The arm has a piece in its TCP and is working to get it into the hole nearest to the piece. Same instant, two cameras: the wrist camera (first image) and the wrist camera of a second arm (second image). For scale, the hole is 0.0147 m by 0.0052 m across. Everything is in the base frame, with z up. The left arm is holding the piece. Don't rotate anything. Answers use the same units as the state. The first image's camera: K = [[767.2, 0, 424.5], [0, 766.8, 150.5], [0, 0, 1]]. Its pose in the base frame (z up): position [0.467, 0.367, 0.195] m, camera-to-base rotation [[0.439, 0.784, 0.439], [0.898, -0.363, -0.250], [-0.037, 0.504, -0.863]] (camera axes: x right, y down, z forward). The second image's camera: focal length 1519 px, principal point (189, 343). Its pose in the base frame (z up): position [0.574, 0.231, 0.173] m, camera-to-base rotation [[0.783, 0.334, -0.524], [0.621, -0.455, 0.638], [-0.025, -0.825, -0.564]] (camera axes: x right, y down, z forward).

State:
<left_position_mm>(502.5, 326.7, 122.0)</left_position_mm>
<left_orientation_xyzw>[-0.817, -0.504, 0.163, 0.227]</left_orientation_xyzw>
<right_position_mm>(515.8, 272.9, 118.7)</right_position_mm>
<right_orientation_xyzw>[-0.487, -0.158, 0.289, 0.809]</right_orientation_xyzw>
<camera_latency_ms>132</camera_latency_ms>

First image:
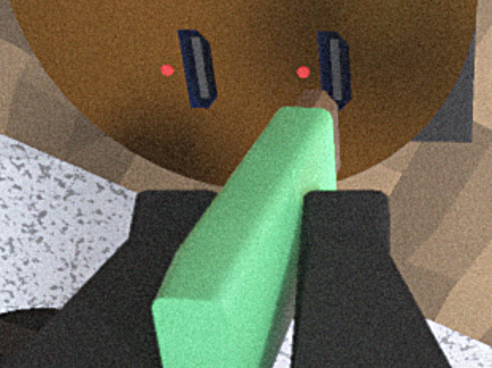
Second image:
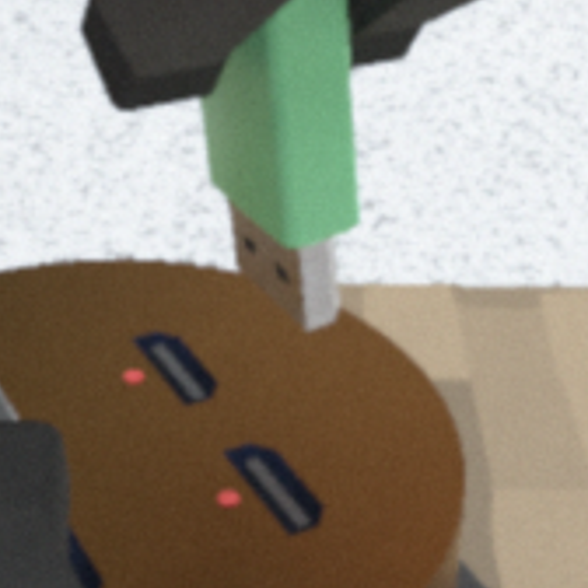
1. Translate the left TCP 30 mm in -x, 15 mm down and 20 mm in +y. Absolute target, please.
(472.5, 346.7, 107.0)
